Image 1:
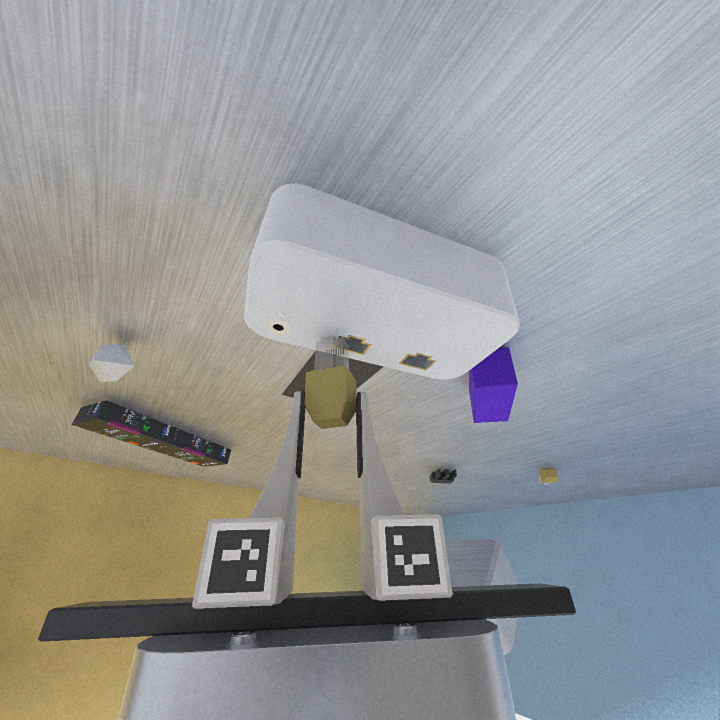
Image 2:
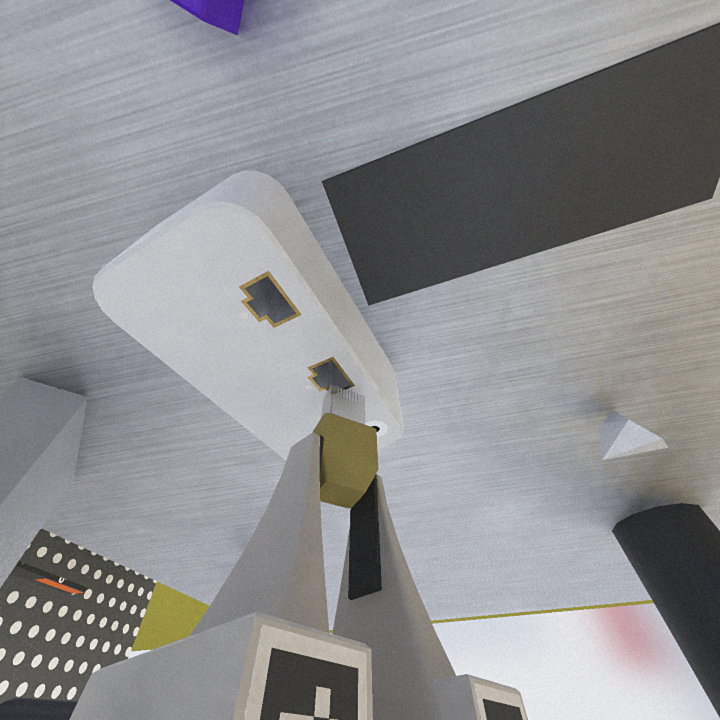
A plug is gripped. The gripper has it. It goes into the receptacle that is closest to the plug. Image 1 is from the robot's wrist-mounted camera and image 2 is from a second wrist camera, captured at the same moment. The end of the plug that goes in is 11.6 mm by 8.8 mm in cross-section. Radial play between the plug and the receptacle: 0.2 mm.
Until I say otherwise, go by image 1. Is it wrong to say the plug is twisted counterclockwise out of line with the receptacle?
No

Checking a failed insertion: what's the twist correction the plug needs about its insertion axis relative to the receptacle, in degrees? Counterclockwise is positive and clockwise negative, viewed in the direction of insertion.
-36.3°

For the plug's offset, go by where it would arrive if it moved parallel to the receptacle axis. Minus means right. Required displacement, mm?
-8 mm

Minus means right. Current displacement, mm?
8 mm

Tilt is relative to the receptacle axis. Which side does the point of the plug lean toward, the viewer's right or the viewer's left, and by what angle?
The viewer's left, 4.4°

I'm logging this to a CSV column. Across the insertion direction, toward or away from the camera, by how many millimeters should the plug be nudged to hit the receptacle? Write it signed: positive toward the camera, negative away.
-2

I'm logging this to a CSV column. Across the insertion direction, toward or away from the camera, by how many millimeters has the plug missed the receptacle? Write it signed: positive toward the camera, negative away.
2

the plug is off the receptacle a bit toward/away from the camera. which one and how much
toward, 2 mm
